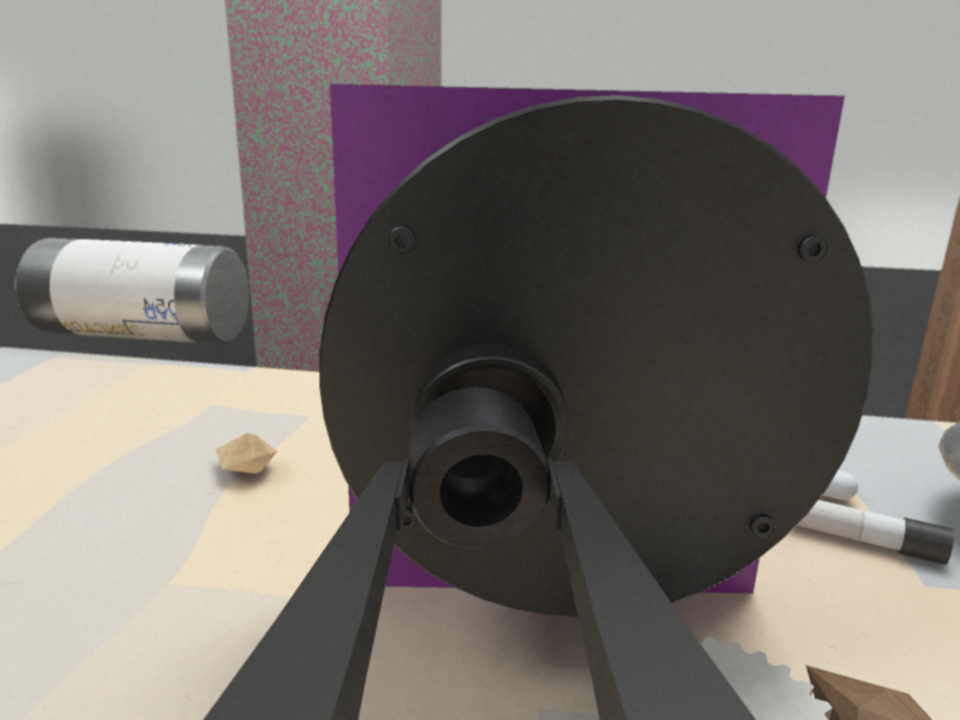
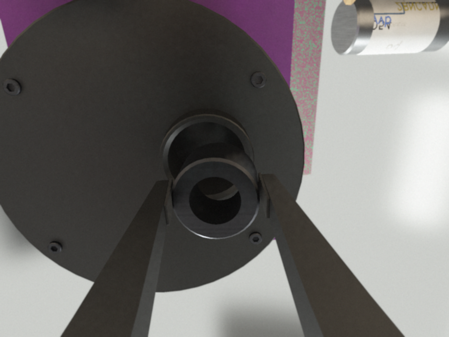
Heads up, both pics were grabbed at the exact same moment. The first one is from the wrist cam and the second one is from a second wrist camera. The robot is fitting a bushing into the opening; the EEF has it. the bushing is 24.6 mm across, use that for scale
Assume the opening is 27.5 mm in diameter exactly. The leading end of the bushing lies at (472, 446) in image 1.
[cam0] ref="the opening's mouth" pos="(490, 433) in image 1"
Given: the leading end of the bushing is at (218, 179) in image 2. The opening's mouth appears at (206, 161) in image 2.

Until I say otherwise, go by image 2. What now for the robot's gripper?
Swing the bushing's rear end 6° right and 3° away from the camera, pivoting on its leading end. Move the bushing 3.7 mm left and 2.2 mm toward the camera. Then push it straight in.
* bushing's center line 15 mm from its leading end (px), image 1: (480, 487)
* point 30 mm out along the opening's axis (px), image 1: (493, 508)
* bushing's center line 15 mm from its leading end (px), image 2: (215, 199)
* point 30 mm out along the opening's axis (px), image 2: (207, 202)
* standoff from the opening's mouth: 10.8 mm
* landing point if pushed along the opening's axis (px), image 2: (217, 167)
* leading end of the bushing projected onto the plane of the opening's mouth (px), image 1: (472, 423)
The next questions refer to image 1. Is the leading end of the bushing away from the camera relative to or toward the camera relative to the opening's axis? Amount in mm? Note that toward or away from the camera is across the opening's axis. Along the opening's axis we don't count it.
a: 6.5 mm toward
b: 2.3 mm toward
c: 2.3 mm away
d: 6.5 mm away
b
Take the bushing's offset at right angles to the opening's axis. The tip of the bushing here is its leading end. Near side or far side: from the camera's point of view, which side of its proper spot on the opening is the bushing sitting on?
Near side
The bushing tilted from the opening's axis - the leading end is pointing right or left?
left
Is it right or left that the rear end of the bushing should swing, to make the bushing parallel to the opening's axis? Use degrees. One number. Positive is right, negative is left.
-6
